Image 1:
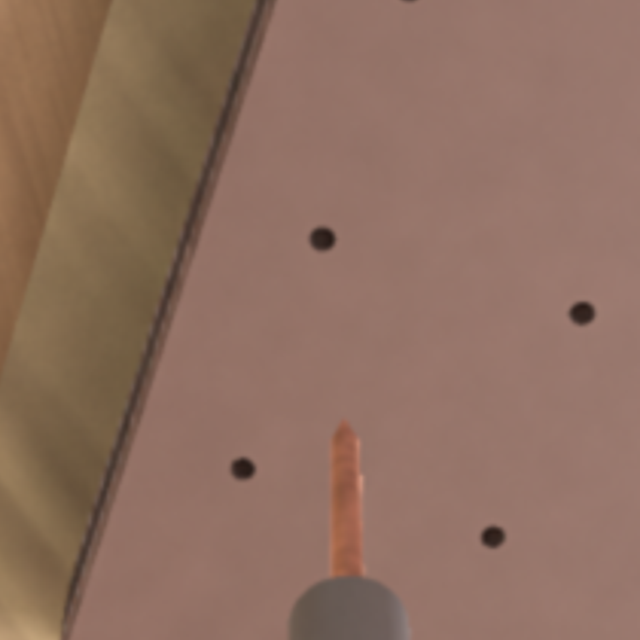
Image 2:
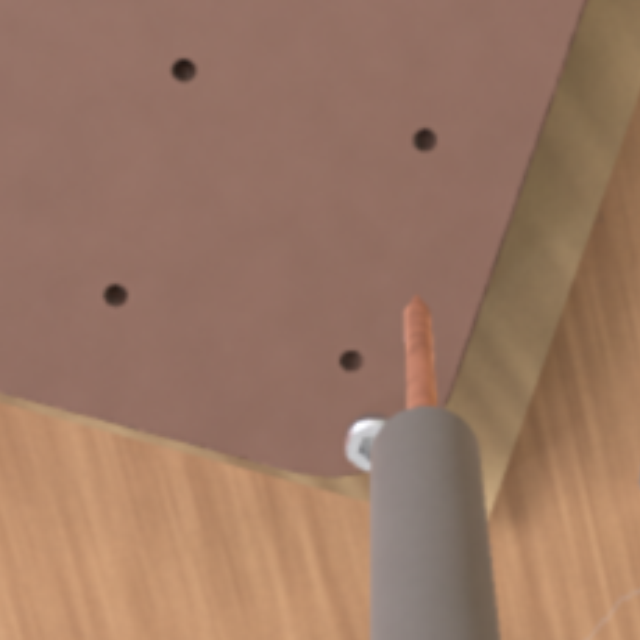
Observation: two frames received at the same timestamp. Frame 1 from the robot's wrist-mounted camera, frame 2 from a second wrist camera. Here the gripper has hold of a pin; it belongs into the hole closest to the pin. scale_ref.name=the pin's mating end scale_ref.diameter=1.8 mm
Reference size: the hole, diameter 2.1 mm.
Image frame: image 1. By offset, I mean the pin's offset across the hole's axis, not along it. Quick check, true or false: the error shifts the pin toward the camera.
True

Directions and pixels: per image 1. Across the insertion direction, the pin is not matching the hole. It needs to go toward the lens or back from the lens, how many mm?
Back from the lens, 1 mm.

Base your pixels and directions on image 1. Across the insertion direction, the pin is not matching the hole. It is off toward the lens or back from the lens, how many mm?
Toward the lens, 1 mm.

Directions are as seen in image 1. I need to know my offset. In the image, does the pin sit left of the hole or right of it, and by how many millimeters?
Right of it, 1 mm

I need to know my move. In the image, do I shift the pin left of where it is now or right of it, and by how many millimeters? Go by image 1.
Left of it, 1 mm
